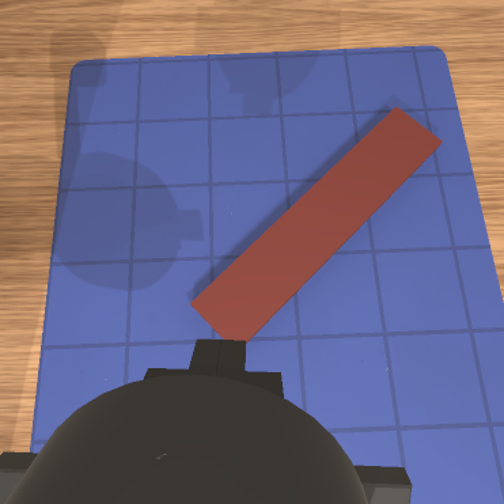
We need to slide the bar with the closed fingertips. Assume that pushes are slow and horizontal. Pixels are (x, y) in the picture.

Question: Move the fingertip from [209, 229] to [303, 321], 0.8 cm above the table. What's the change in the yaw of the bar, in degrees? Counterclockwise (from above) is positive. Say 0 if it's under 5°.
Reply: 31
